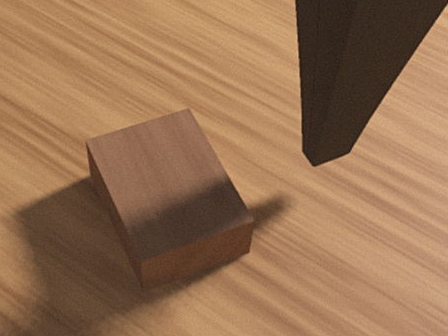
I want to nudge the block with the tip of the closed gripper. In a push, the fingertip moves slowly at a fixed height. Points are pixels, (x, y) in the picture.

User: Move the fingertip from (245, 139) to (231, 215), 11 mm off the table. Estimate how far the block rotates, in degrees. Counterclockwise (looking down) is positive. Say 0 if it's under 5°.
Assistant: -21
